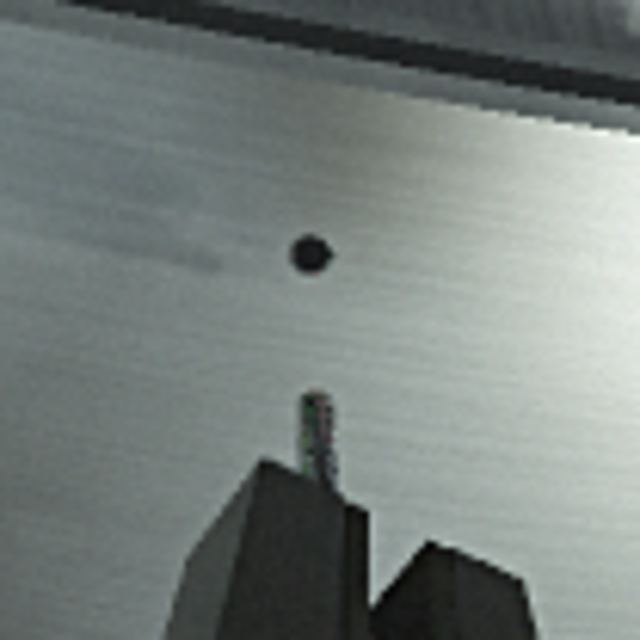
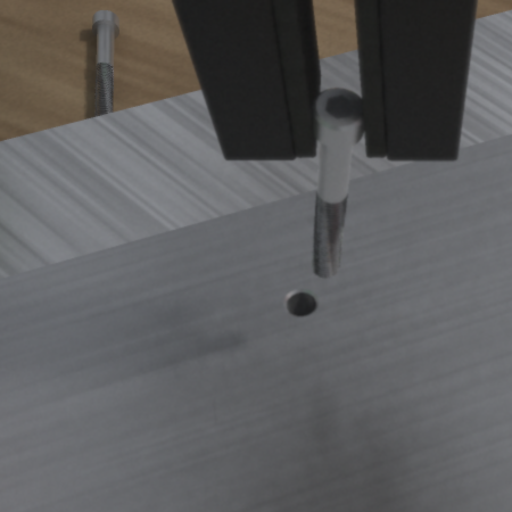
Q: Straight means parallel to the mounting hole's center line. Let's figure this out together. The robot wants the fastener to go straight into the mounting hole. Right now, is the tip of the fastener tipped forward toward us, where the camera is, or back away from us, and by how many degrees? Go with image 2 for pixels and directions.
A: Back away from us, 8 degrees.

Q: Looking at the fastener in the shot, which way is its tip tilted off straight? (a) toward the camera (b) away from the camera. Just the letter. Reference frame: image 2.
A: b

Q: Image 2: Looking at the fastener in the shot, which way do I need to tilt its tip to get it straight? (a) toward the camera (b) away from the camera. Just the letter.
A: a

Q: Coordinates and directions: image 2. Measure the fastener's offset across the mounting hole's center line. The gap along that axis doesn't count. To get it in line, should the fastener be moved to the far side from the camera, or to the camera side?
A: To the far side from the camera, 6 mm.

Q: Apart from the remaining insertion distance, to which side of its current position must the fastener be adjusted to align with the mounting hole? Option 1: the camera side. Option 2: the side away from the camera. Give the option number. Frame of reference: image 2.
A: 2

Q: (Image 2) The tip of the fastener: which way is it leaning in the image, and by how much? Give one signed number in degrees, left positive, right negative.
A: 6°

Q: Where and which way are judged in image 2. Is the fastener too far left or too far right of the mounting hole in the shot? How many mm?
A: Right, 3 mm
